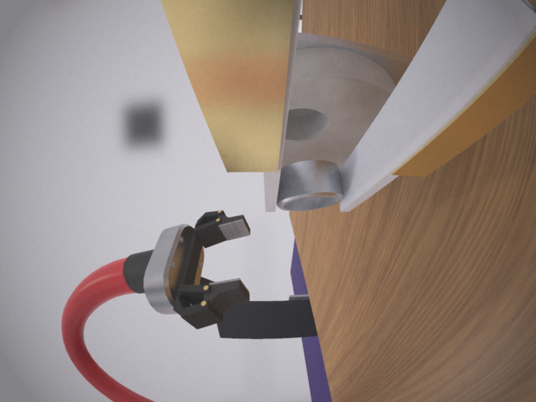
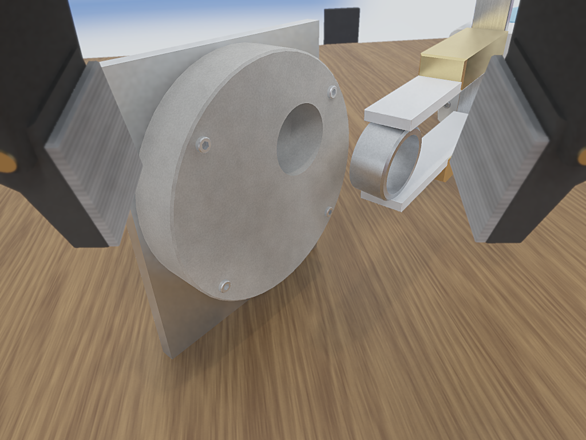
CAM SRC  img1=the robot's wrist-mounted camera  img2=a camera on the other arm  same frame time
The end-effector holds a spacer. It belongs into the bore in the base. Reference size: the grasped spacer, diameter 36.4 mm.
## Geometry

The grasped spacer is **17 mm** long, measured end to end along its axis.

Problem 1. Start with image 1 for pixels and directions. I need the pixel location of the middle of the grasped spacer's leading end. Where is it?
(306, 173)
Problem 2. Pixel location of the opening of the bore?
(300, 126)
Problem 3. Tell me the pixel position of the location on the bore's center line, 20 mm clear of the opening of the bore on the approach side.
(302, 153)
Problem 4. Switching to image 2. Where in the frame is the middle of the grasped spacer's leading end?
(371, 153)
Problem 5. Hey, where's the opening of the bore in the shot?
(301, 140)
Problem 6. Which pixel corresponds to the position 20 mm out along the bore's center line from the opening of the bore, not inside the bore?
(332, 150)
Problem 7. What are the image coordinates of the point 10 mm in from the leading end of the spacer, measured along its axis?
(389, 160)
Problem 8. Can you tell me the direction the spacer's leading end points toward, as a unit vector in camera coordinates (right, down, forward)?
[-0.76, -0.40, 0.50]
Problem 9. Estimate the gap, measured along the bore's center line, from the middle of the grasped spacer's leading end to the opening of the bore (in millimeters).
36.8
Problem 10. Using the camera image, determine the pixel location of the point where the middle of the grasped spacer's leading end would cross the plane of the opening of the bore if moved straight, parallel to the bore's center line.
(310, 135)
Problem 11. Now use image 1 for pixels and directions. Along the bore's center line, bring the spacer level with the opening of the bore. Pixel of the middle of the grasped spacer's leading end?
(302, 119)
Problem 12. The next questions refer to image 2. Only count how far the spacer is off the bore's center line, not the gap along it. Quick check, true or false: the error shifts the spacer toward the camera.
False
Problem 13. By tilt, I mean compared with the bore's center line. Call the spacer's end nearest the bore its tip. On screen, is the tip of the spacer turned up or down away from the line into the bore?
up
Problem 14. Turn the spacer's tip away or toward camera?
away
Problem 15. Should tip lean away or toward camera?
away
